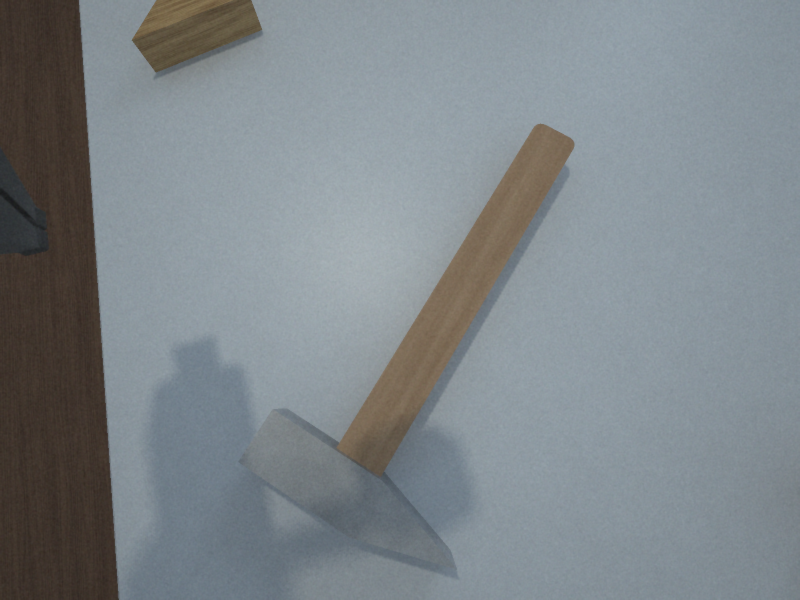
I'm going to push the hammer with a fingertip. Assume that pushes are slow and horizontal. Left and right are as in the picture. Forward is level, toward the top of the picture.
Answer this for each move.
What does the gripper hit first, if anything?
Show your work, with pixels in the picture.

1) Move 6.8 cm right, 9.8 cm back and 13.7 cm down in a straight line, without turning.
Path of the gripper's tip: (35, 233) to (319, 490)
Height above the table: 14.6 cm to 0.9 cm
After 15.4 cm, a finger hits the hammer at (296, 452).
Answer: The hammer
